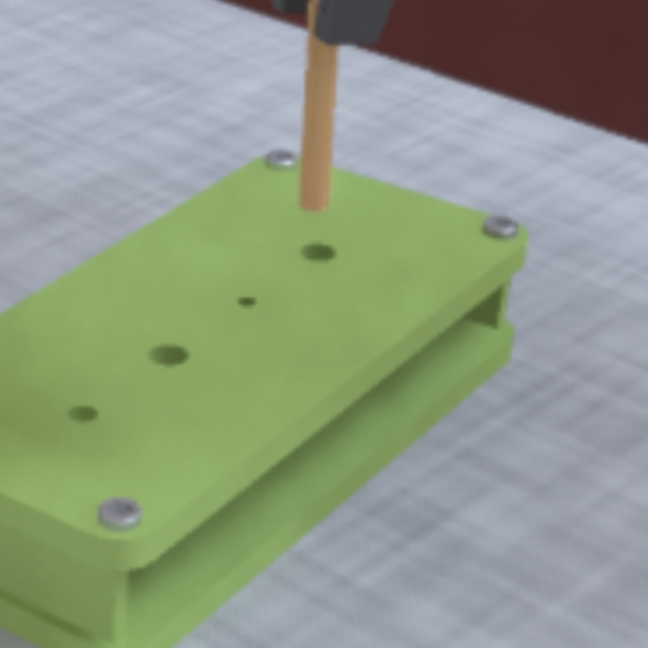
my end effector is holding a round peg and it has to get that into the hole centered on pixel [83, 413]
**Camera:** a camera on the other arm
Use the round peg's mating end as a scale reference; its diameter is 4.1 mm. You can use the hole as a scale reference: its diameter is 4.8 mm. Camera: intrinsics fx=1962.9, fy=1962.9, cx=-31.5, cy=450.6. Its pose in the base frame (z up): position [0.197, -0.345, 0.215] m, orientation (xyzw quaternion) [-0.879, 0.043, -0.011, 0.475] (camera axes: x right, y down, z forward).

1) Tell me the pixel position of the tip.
(313, 207)

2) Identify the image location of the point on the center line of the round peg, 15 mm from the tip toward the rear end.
(319, 102)

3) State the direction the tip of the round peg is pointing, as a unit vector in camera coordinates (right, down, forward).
[0.03, 0.87, 0.50]

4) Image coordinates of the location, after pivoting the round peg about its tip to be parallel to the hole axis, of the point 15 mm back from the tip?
(322, 104)

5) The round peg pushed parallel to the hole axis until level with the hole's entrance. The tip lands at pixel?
(291, 477)

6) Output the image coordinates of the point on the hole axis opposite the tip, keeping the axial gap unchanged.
(86, 153)

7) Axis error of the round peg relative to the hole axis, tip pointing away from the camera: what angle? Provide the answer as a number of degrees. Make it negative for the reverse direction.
-3

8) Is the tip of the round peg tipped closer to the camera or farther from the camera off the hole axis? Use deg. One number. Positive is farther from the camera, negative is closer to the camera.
-3

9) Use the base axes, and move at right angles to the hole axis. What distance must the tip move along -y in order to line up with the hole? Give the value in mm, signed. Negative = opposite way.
-21

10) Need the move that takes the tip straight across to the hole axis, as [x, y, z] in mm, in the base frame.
[-28.2, 21.4, 0.0]

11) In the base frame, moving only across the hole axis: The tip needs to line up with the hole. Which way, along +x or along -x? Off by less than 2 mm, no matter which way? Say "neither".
-x

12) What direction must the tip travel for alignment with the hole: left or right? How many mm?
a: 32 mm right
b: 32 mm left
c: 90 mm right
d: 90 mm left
b

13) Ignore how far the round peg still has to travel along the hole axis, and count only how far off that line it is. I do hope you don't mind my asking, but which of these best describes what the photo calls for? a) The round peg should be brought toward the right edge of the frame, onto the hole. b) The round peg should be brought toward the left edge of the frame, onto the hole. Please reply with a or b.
b

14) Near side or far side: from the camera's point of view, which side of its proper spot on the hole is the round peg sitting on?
Near side

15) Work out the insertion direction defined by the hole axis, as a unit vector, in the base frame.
[0.00, 0.00, -1.00]

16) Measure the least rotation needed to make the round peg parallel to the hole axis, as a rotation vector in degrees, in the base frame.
[3, 0, 0]
